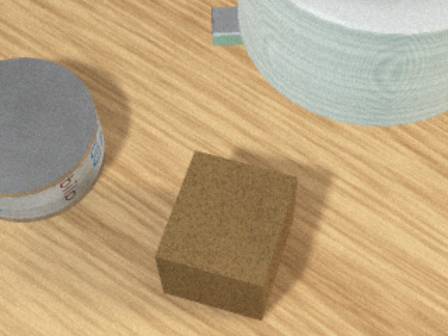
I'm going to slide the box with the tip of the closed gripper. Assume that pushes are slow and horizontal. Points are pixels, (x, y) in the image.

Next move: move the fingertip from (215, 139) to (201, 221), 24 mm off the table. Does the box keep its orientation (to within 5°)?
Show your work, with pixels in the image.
In the image, it goes mostly down.
The center of mass is at (228, 236).
The push's line passes left of the center of mass.
Pushing down, left of the center of mass, turns it counterclockwise.
Answer: No
